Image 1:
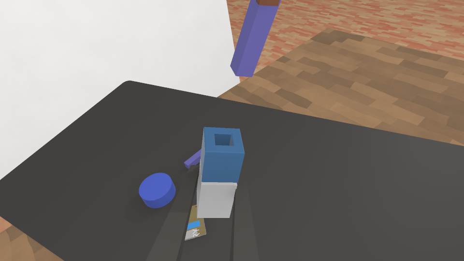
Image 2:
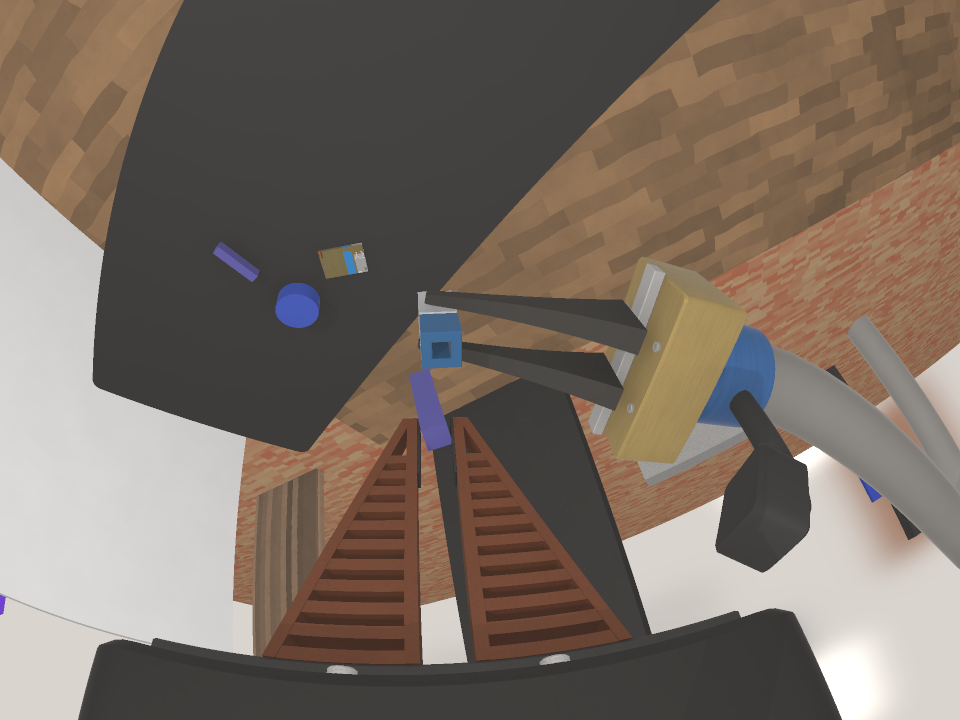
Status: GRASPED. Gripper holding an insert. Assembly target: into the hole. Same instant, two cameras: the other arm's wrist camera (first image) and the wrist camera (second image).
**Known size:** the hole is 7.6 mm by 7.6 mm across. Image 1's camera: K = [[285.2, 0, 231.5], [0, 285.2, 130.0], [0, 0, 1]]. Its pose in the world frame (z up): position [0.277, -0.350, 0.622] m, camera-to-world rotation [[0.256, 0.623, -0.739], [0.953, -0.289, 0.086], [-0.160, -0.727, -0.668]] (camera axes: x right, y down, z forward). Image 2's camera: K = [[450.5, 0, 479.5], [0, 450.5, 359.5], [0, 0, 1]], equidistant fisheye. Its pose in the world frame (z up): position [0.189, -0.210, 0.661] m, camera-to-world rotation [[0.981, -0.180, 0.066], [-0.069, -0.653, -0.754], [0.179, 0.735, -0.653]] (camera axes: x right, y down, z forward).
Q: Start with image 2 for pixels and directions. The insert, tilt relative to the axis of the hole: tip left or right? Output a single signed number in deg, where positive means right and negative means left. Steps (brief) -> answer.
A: Tip at [421, 380]
30 mm back along its center line: [433, 424]
If it were straight, that would be at [426, 435]
The difference has a component of 9.0 px right
At about 3.45 px/mm, that's 9.0 / 3.45 = 2.6 mm
Its tail end leans asin(2.6 / 30) = 5° that way, so its tip points left
Answer: -5
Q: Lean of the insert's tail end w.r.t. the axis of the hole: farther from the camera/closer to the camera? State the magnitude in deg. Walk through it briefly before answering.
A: If it were straight, the insert would be seen about 32° from end-on
It's seen about 26° from end-on
Its tail end leans 32 - 26 = 6° closer to the camera, so its tip points farther from the camera
Answer: 6° closer
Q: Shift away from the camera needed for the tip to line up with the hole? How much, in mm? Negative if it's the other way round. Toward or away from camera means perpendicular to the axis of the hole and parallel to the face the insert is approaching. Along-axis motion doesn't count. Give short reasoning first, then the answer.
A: Image 2: tip at [421, 380], hole at [441, 350]
Image 1: tip at [241, 71], hole at [223, 139]
Let g be the gap along the axis, d the offset away from image 2's camera, and s the offset to the right in image 2
s ≈ -8.6 mm
In image 2 it looks 9.0 mm out along the axis: 0.48 g + 0.88 d + 0.04 s = 9.0
In image 1 it looks 28.0 mm out along the axis: 0.77 g - 0.17 d - 0.61 s = 28.0
Solving: g = 28.5 mm, d = -4.9 mm
Answer: 4.9
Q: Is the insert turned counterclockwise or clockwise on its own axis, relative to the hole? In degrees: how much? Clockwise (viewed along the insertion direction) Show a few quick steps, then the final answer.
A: Across its tip, its midline runs from [411, 383] to [431, 377]
Matched to the hole, that would run from [411, 381] to [432, 379]
So it's rolled about 14° counterclockwise
Answer: 14° counterclockwise
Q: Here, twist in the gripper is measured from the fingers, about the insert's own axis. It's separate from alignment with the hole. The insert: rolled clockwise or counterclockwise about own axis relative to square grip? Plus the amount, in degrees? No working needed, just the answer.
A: 14° counterclockwise
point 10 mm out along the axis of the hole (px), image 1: [226, 120]
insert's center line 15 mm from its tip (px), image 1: [252, 36]
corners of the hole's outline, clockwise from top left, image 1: [214, 133], [231, 133], [233, 145], [215, 144]
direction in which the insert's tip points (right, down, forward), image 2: [-0.23, -0.38, 0.90]
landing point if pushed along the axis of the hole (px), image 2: [419, 342]
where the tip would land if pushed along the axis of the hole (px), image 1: [230, 126]
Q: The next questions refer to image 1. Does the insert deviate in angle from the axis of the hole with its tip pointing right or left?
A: left
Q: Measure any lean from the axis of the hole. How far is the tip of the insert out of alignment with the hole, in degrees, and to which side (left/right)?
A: 8 degrees, left
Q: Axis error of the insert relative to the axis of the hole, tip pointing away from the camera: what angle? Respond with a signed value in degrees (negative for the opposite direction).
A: 3
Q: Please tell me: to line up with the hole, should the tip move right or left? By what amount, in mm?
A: 2.3 mm left
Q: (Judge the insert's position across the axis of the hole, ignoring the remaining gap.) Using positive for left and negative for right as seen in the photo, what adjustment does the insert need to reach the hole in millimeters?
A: +2.3 mm
